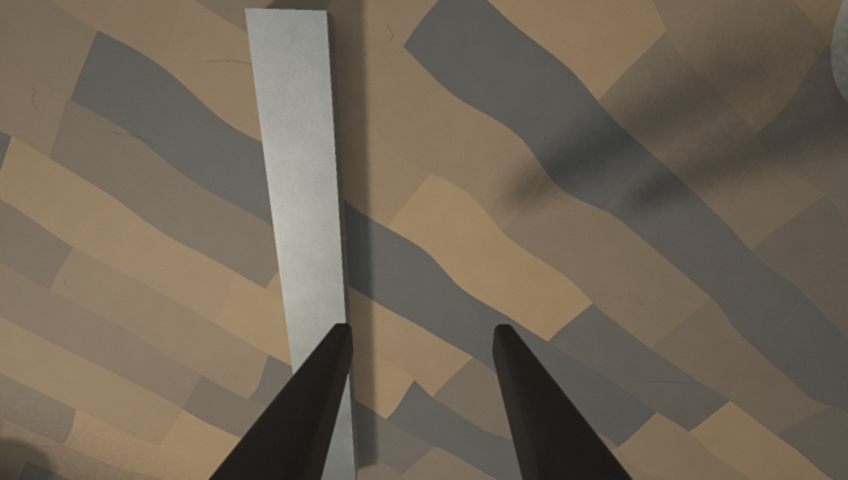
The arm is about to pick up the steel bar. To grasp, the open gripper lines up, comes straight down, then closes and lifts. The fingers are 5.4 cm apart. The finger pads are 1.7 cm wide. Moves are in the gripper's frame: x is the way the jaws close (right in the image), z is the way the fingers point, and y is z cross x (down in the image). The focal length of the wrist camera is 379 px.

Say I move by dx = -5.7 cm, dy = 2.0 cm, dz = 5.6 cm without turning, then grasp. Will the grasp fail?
No.

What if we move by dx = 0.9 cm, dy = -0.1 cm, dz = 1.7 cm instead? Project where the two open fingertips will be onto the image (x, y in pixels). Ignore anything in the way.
(380, 313) and (507, 314)

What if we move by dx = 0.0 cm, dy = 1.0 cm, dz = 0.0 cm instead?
(354, 359) and (491, 360)

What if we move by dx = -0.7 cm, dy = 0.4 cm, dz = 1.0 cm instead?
(340, 332) and (471, 333)

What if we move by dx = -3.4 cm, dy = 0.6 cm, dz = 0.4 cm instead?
(269, 345) and (404, 345)
